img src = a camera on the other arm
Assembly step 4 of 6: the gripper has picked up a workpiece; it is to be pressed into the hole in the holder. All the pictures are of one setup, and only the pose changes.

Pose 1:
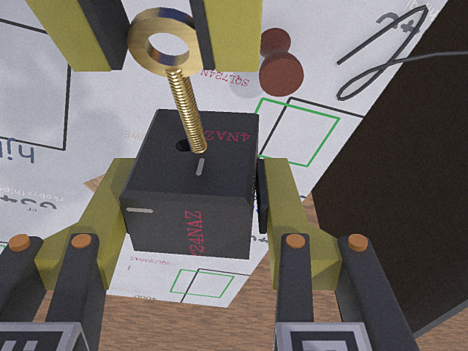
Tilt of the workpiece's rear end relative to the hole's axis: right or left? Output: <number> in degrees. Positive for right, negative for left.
-7
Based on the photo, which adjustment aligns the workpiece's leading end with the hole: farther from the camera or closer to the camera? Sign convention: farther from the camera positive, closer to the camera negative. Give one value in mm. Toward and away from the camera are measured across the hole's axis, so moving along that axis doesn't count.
4
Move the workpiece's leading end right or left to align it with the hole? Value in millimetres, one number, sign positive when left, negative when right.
4

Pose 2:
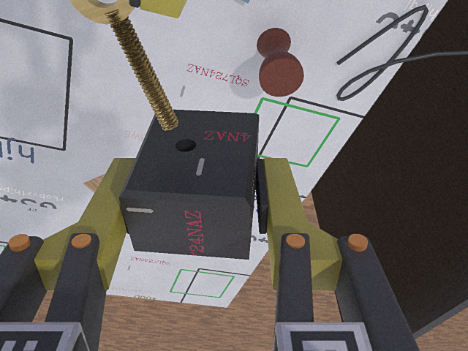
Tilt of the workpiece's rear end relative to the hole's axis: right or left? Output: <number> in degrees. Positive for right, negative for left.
-16
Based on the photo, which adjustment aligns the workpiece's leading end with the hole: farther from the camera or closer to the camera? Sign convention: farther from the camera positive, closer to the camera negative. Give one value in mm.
2
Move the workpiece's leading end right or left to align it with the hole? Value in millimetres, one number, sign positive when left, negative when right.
-3

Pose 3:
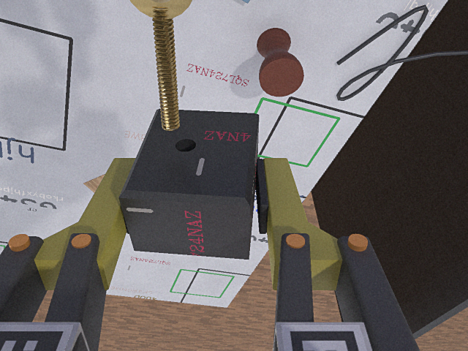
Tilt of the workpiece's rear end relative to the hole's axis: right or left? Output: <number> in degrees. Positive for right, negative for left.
3
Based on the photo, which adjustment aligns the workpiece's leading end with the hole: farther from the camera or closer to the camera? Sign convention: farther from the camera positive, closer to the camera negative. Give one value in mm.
1
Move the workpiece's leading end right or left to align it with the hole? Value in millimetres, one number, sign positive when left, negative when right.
-3

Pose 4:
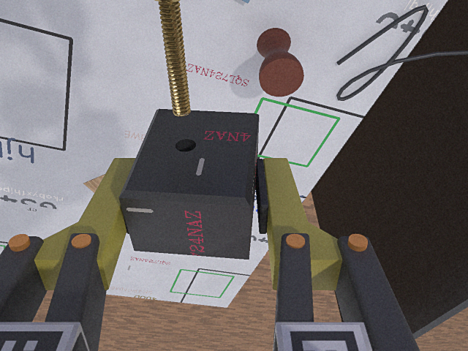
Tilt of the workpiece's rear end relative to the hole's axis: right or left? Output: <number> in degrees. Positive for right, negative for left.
0
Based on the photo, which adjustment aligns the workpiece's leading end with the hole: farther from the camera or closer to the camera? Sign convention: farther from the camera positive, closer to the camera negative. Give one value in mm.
0
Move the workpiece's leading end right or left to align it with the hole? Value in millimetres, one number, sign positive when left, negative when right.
0

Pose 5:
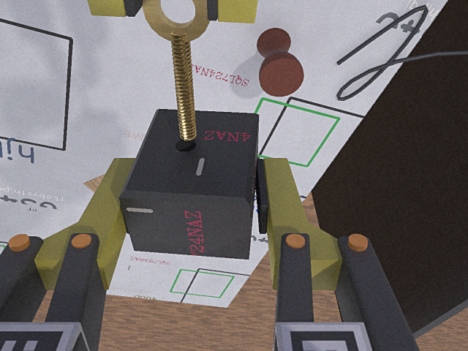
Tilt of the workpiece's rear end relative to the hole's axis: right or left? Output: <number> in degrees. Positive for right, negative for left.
1
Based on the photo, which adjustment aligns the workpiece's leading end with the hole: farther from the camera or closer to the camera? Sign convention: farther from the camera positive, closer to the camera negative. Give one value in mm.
-3
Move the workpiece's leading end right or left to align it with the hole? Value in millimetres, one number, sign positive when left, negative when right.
1

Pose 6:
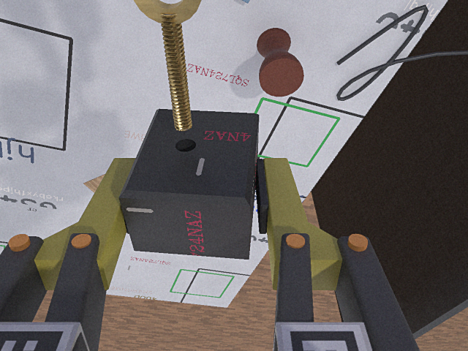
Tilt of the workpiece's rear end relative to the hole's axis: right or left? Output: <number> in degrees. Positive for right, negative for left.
0
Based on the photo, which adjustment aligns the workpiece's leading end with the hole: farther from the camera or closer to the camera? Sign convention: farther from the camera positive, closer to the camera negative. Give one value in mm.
0
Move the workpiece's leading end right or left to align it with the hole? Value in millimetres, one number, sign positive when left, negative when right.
0

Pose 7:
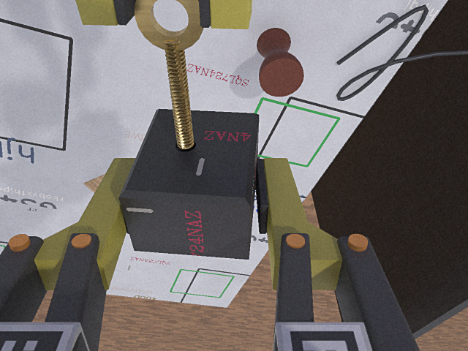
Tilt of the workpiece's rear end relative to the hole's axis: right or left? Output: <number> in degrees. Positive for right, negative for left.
0
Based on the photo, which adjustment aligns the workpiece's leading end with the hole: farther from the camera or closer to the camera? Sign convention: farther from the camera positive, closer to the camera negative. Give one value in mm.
0
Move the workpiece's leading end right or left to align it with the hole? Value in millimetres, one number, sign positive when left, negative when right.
0

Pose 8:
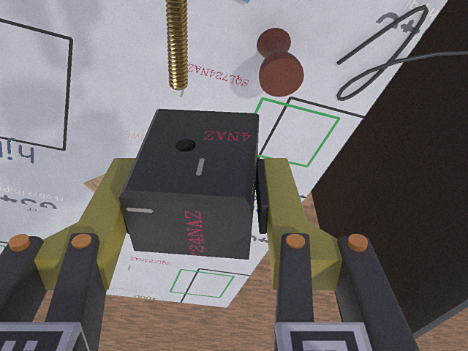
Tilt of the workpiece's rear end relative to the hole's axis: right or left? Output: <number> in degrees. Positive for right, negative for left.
5
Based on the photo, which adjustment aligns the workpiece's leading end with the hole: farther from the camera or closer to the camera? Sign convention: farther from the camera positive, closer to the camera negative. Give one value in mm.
0
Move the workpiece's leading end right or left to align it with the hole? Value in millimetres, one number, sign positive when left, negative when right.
0
